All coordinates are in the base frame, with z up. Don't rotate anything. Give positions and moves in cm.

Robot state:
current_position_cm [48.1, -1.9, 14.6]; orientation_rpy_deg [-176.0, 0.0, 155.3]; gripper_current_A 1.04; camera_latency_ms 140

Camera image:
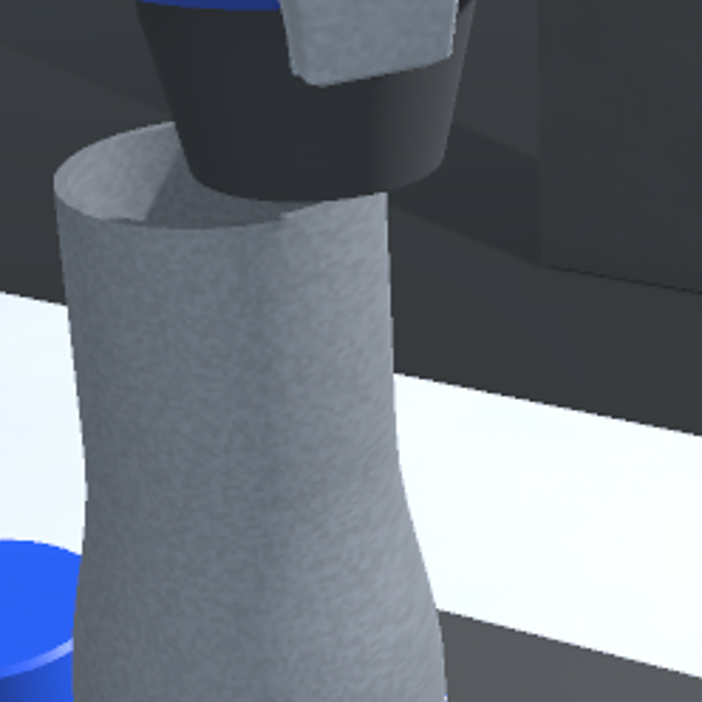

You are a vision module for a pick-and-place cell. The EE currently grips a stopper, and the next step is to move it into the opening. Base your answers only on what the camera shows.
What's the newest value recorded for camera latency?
140 ms

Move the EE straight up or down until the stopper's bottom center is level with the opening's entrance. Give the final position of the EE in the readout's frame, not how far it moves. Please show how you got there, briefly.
Now at [48.1, -1.9, 14.6]
Move by [0.0, 0.0, -0.8]
x: 48.1 + 0.0 = 48.1
y: -1.9 + 0.0 = -1.9
z: 14.6 - 0.8 = 13.8
Answer: [48.1, -1.9, 13.8]

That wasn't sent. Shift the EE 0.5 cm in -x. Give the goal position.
[47.6, -1.9, 14.6]
